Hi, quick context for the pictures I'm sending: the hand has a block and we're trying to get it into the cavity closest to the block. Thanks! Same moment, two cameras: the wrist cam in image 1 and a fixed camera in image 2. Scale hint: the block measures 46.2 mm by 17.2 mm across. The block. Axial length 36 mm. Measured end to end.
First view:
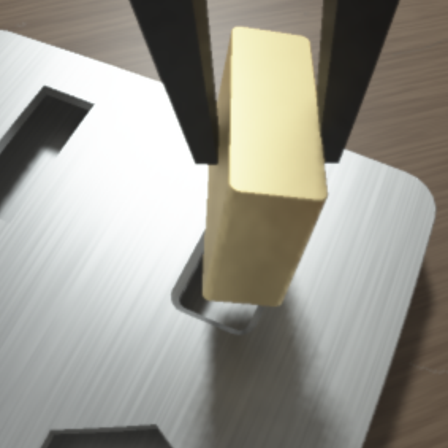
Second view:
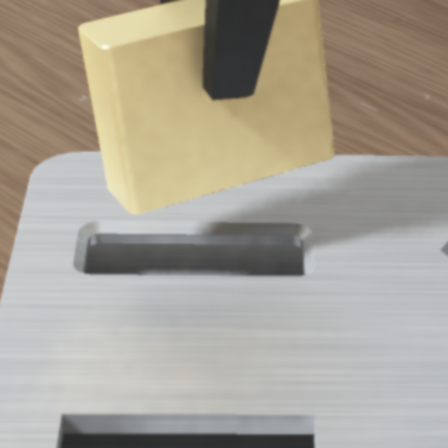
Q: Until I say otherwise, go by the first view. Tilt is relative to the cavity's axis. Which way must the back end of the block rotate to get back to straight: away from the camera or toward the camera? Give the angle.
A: Toward the camera, 7°

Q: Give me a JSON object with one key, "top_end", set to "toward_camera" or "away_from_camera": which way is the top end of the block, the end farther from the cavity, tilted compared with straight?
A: {"top_end": "away_from_camera"}

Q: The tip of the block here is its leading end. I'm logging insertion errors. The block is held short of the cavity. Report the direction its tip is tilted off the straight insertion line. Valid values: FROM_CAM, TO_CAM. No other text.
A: TO_CAM

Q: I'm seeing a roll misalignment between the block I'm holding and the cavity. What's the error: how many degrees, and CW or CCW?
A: 22° CCW

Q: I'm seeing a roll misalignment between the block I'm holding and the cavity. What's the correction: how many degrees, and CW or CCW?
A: 22° CW

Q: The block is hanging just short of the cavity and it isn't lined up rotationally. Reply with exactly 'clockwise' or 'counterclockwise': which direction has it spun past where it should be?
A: counterclockwise

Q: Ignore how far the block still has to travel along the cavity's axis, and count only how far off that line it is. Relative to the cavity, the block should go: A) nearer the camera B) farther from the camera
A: B

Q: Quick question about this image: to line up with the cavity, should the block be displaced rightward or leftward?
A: It should be displaced rightward.

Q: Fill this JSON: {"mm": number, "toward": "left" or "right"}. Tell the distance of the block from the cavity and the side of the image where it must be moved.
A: {"mm": 1.8, "toward": "right"}

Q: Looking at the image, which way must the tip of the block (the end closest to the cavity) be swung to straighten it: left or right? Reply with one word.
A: right

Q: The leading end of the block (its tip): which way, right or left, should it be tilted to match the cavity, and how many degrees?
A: Right, 6°
